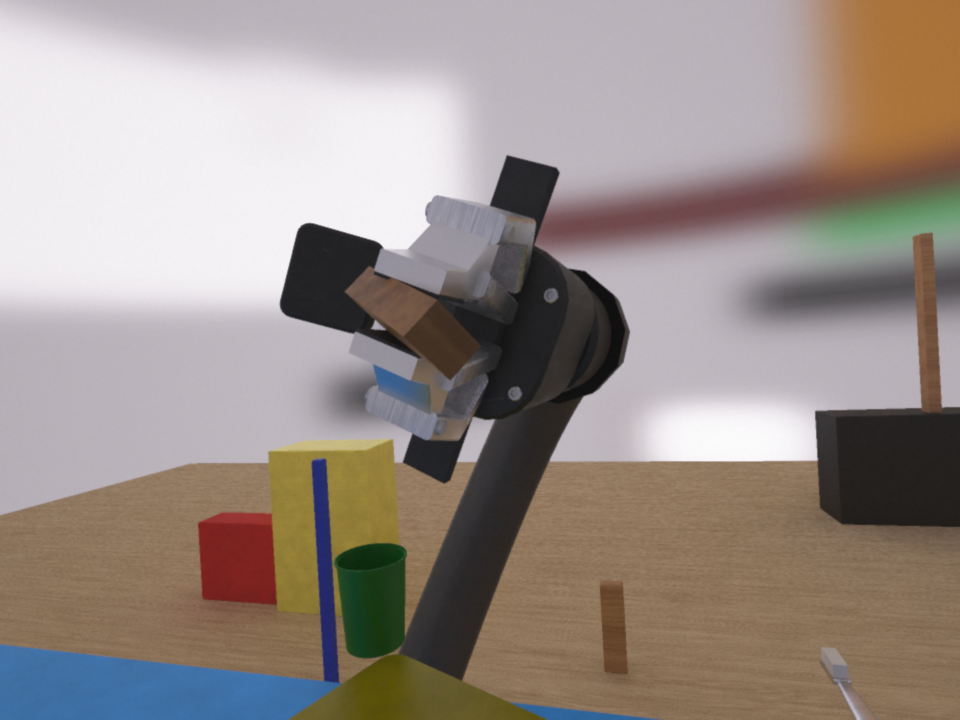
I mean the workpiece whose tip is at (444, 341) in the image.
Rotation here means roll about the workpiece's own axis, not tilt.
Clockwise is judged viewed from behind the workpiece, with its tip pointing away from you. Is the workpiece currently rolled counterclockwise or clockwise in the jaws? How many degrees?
Counterclockwise, 27°

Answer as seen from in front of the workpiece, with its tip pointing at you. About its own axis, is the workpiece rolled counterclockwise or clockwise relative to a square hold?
Clockwise

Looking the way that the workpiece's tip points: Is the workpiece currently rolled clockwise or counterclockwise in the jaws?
Counterclockwise
